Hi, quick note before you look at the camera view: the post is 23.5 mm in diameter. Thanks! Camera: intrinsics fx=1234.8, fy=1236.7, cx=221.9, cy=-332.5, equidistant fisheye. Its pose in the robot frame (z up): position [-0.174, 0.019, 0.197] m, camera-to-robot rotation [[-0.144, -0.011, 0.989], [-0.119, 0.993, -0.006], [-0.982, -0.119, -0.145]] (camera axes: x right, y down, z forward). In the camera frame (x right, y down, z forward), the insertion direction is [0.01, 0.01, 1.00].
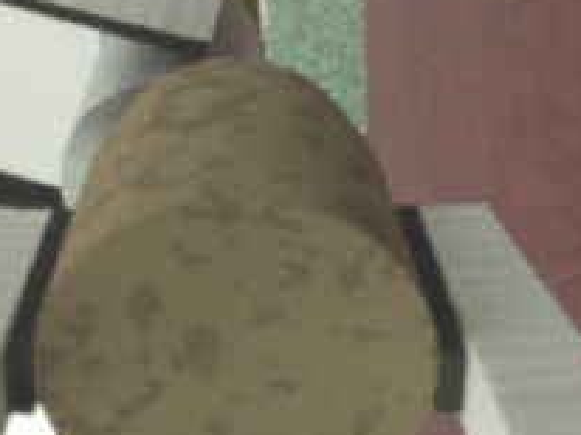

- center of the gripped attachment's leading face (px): (235, 178)
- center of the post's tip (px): (165, 180)
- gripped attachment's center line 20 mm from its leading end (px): (235, 255)
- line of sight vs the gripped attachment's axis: 22°
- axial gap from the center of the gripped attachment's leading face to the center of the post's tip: 2 mm
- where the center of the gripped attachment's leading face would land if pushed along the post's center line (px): (235, 169)
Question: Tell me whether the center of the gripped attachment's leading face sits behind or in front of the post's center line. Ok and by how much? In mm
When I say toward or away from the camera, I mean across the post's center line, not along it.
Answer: 2 mm in front
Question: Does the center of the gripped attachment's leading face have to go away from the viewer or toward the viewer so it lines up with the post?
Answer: away
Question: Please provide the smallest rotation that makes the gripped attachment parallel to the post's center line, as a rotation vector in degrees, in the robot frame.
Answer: [0, 0, -1]
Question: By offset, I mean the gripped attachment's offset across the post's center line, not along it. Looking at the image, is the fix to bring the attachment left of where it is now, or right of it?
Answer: The fix is to bring it left.
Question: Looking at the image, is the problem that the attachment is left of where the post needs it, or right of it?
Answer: It's right of it.
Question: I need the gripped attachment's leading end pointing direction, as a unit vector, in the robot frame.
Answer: [0.99, 0.03, -0.16]
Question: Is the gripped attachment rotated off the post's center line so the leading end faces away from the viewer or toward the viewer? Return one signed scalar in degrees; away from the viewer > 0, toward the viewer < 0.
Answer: 1
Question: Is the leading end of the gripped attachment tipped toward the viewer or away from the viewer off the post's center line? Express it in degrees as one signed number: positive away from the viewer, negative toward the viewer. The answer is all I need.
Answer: 1
